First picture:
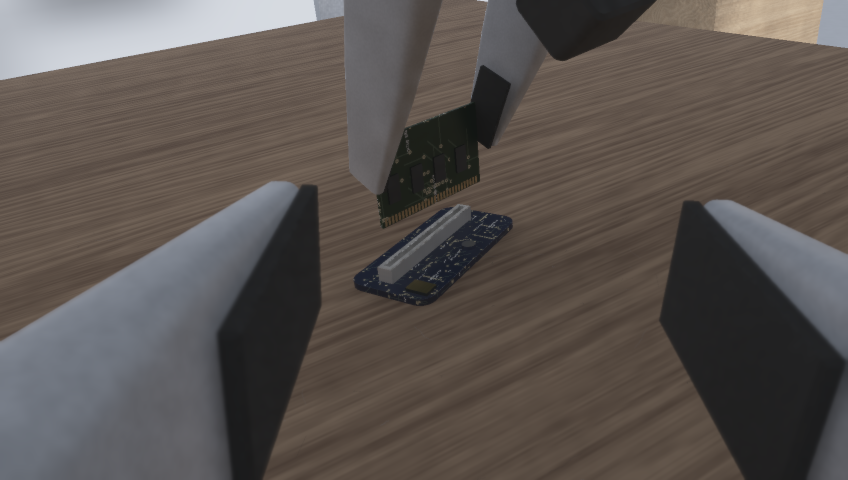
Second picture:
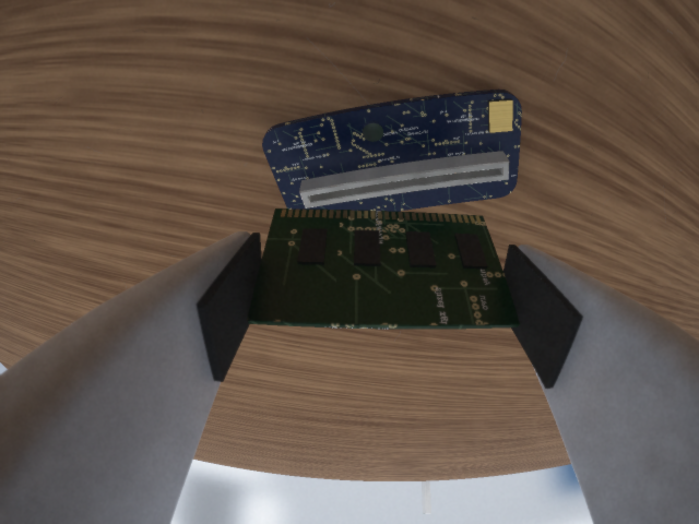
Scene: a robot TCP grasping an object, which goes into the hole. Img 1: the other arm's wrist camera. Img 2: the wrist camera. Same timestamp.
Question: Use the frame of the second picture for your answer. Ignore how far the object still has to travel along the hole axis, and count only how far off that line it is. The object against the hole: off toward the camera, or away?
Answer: away

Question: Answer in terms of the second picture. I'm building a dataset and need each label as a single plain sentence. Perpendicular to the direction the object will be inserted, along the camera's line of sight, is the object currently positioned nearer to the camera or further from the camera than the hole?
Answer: It is positioned further from the camera.

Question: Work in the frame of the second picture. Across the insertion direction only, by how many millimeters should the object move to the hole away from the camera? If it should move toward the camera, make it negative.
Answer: -1 mm

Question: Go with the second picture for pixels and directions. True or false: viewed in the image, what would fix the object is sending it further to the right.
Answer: True

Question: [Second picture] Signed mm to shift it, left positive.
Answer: -9 mm

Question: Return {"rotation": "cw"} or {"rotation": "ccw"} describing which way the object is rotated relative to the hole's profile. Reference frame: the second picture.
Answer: {"rotation": "cw"}

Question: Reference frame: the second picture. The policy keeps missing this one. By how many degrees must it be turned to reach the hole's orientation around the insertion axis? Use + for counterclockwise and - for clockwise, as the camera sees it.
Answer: 13°
